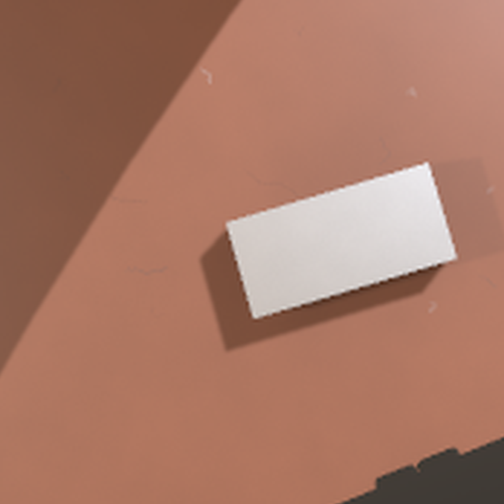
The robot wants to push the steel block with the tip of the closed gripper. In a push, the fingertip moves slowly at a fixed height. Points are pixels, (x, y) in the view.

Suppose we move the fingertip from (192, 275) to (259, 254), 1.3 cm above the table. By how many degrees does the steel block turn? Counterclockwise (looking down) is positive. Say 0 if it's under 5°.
0
